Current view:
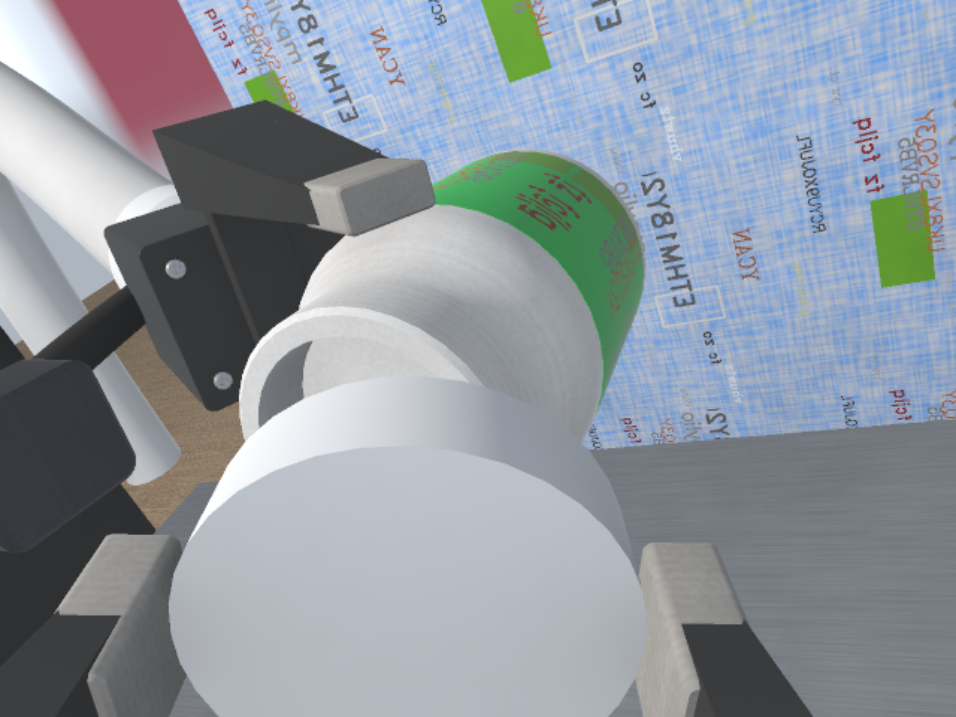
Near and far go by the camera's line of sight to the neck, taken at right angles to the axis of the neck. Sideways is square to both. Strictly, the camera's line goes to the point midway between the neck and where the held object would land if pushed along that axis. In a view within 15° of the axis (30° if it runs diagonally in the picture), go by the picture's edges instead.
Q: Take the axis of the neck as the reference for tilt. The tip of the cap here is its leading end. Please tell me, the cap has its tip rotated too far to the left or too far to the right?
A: Too far to the left.
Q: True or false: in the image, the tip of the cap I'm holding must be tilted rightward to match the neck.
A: True
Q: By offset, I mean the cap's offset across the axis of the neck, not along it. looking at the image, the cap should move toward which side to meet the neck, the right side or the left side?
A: the left side
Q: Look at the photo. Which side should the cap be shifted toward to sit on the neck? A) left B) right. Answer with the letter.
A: A
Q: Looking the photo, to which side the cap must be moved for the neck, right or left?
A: Left
